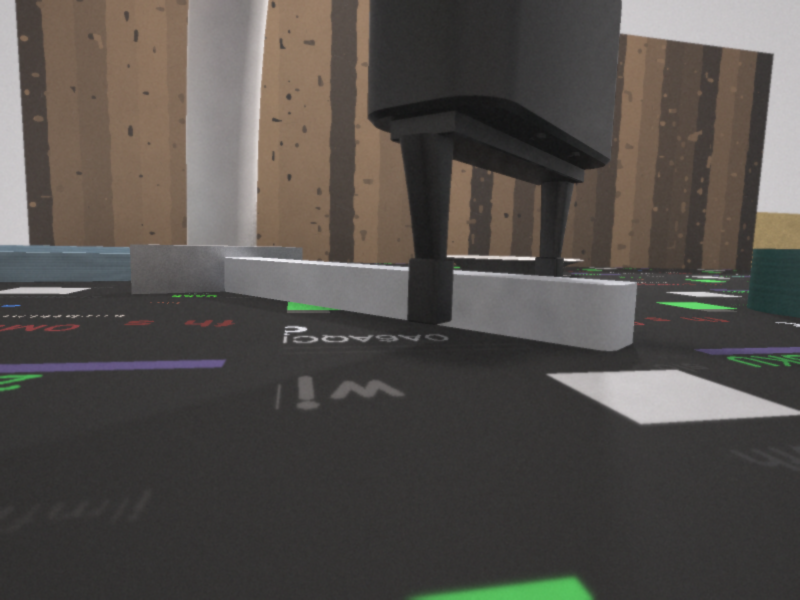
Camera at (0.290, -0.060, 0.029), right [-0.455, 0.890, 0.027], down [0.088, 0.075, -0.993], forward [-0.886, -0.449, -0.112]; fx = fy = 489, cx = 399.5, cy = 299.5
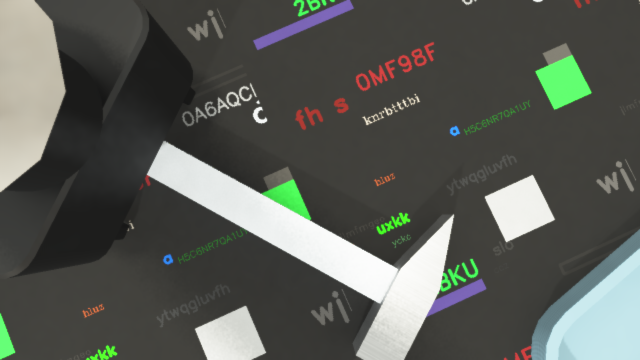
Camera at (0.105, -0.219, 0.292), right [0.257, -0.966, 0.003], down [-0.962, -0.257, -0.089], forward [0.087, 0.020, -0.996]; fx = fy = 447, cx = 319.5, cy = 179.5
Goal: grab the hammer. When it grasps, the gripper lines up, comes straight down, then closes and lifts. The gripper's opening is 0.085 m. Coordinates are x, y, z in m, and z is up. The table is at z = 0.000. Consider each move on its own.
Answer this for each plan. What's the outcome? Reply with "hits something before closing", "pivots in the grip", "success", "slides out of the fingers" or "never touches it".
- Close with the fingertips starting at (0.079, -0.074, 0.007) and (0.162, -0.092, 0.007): pivots in the grip
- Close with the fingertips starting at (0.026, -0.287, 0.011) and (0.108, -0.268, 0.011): success
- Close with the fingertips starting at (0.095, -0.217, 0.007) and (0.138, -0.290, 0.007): hits something before closing
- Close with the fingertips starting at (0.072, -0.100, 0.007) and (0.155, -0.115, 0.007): pivots in the grip
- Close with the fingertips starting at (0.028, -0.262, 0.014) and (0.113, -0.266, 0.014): success
